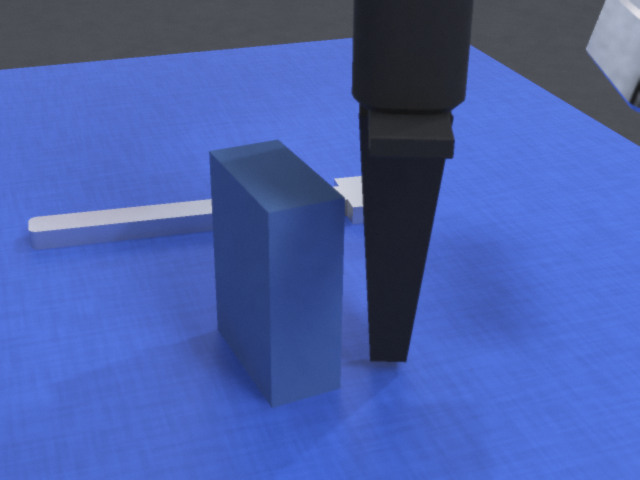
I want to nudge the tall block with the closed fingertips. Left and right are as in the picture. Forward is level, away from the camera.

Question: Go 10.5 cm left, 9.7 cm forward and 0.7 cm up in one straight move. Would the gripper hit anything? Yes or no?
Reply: Yes
